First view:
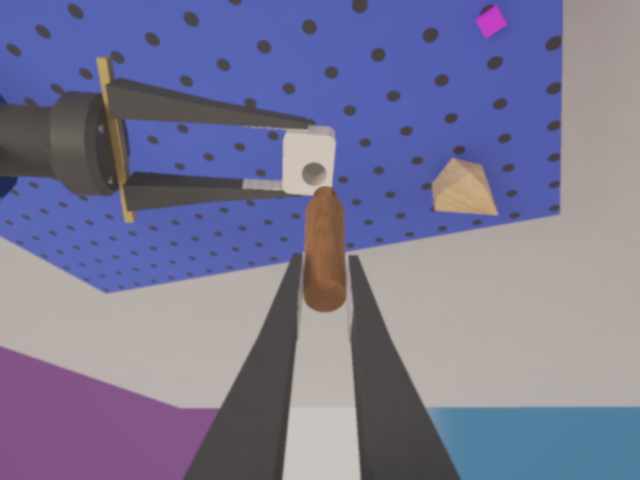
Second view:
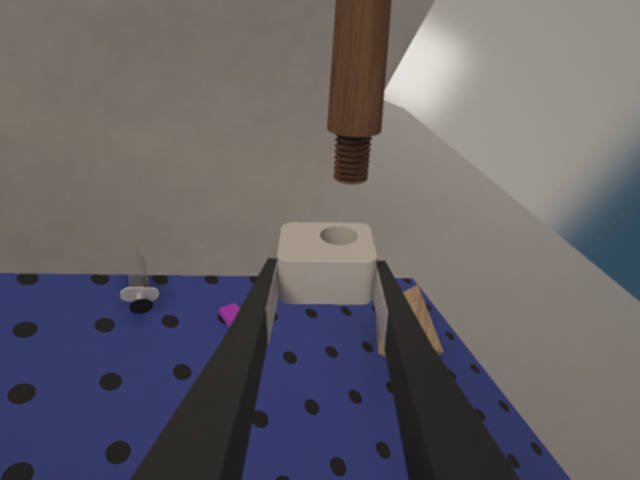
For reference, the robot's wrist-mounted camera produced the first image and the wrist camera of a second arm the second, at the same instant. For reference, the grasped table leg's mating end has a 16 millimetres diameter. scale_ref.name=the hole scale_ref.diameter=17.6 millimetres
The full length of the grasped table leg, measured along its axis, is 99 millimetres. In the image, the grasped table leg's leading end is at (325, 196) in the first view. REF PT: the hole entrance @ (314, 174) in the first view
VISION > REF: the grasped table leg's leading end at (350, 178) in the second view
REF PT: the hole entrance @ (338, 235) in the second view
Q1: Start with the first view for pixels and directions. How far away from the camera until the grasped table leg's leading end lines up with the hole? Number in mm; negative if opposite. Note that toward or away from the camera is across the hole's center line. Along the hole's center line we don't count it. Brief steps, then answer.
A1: The first view: tip at (325, 196), hole at (314, 174)
The second view: tip at (350, 178), hole at (338, 235)
Let g be the gap along the axis, d the offset away from the first view's camera, and s the offset to the right in the first view
s ≈ 8.0 mm
In the first view it looks 13.3 mm out along the axis: 0.36 g + 0.93 d - 0.04 s = 13.3
In the second view it looks 25.9 mm out along the axis: 0.87 g + 0.05 d + 0.5 s = 25.9
Solving: g = 24.9 mm, d = 5.0 mm
=> -5.0
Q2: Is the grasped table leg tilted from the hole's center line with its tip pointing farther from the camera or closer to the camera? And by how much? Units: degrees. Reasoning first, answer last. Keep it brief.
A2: If it were straight, the grasped table leg would be seen about 24° from end-on
It's seen about 25° from end-on
Its rear end leans 25 - 24 = 1° farther from the camera, so its tip points closer to the camera
=> 1° closer
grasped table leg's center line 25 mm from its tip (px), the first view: (325, 214)
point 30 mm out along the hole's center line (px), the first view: (312, 192)
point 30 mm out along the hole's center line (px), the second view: (341, 174)
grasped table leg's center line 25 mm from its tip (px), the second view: (354, 122)
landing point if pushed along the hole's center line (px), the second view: (347, 227)
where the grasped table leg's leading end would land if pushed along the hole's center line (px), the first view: (325, 181)
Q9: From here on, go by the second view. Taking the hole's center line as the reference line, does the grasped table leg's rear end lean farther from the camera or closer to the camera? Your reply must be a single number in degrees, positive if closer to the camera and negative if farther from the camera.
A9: -1
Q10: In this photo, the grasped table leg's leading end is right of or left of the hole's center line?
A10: right
